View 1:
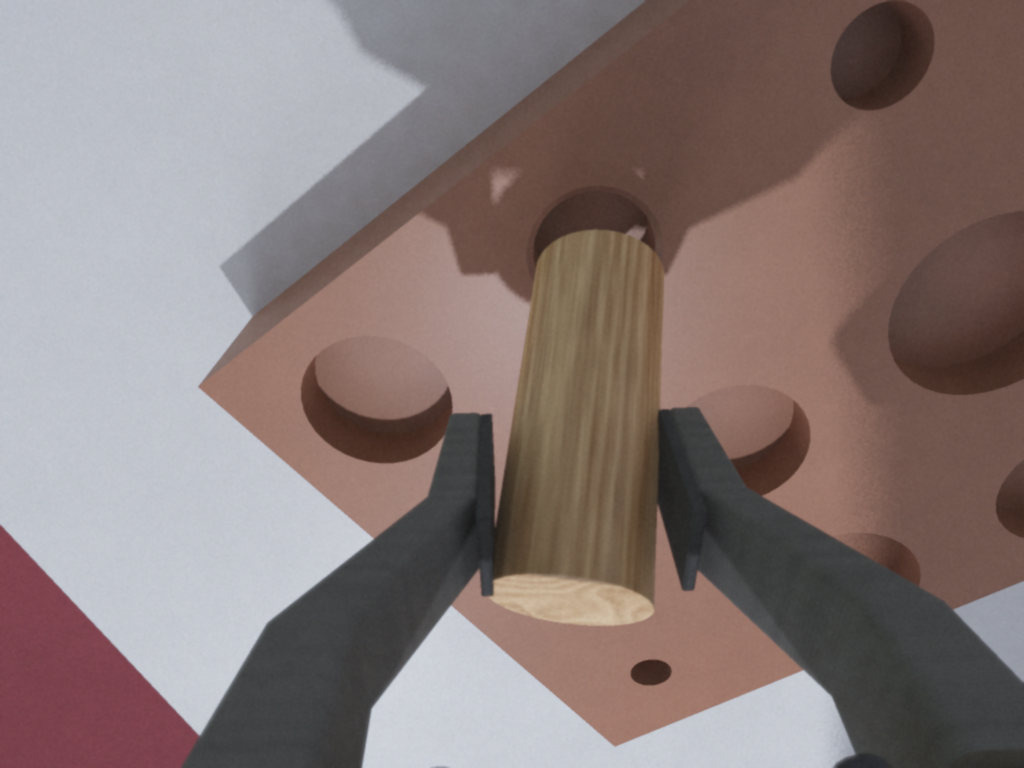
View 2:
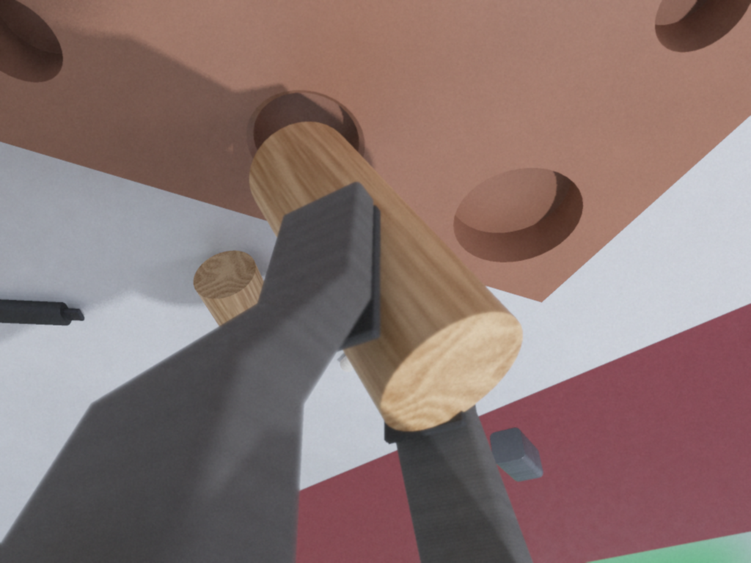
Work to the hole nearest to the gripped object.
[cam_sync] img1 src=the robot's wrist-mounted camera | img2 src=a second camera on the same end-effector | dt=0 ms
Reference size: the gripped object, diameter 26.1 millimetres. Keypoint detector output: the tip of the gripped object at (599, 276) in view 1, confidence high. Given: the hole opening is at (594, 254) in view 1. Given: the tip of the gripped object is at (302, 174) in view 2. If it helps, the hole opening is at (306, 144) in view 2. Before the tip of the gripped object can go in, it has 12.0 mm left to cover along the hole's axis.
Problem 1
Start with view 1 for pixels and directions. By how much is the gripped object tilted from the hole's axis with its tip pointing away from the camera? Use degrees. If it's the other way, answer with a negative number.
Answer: -24
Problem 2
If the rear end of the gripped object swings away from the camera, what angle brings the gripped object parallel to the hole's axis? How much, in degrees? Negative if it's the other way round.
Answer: -24
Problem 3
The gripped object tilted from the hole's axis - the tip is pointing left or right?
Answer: right
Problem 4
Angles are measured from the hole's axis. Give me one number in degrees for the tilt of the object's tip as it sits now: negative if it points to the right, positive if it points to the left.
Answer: -13°
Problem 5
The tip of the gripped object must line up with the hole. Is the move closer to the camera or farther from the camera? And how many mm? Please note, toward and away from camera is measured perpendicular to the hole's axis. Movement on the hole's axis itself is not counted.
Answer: closer, 0.2 mm
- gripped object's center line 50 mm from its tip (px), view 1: (577, 501)
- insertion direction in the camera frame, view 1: [0.01, -0.53, 0.85]
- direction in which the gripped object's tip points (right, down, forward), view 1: [0.13, -0.84, 0.52]
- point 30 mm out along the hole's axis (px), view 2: (295, 226)
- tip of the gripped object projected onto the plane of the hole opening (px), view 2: (306, 144)
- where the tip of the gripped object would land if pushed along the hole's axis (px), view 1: (594, 255)
